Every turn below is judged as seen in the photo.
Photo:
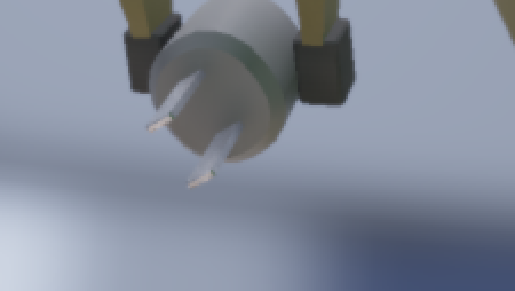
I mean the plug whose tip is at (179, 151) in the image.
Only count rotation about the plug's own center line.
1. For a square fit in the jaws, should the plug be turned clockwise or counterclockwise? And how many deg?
31° clockwise
